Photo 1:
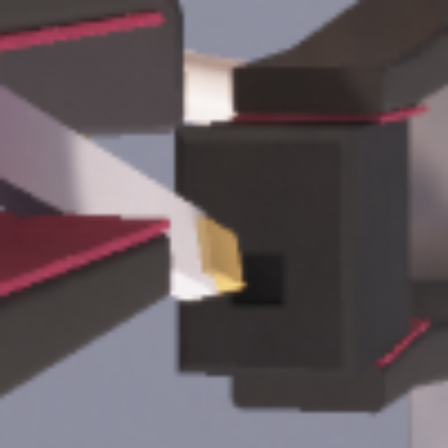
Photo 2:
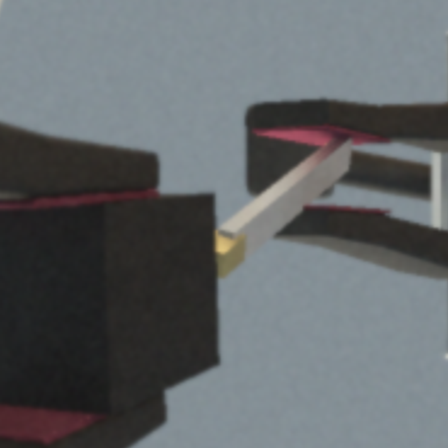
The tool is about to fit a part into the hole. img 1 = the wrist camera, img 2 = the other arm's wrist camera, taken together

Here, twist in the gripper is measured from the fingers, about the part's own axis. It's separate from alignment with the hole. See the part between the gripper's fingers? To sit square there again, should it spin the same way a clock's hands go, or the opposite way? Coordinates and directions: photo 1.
It should spin the same way as a clock's hands, by 16°.

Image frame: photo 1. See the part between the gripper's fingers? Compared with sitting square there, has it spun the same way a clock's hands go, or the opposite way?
It has spun the opposite way to a clock's hands, by 16°.

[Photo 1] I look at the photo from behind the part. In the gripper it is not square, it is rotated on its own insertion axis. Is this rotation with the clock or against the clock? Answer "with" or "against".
against

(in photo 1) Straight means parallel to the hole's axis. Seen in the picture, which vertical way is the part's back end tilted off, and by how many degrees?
Up, 18°

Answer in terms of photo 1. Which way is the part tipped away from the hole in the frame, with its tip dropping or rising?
dropping

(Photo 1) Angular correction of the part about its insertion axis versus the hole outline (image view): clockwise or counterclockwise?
clockwise

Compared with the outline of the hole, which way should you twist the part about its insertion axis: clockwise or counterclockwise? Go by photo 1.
Twist it clockwise.

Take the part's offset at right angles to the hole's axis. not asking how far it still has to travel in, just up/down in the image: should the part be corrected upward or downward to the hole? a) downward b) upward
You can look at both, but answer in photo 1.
a

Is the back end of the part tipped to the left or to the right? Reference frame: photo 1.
left

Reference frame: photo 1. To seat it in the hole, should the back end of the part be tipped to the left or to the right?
right

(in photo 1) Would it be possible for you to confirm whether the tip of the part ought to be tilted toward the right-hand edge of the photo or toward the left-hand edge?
It ought to be tilted toward the left-hand edge.
